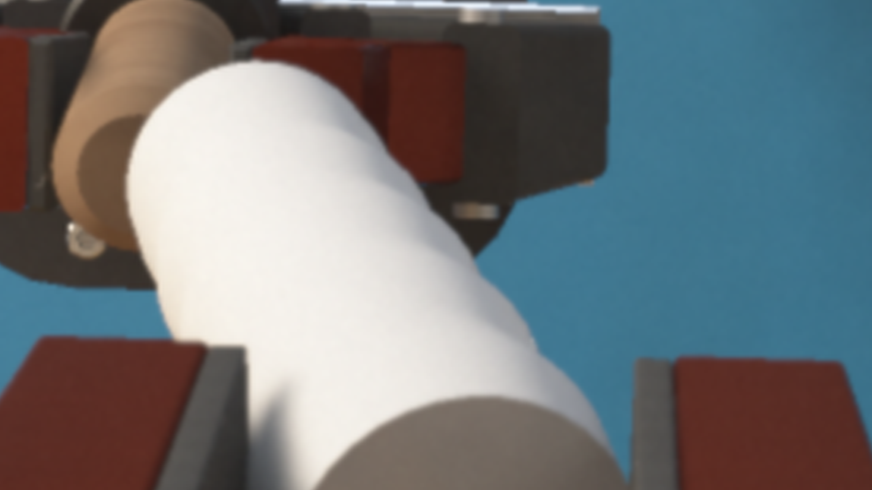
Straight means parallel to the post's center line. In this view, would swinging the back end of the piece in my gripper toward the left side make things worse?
No
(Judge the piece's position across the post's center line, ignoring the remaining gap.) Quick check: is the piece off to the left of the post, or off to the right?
It's off to the right.
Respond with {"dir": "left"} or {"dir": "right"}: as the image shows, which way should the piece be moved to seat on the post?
{"dir": "left"}
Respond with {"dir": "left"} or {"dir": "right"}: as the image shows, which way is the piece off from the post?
{"dir": "right"}
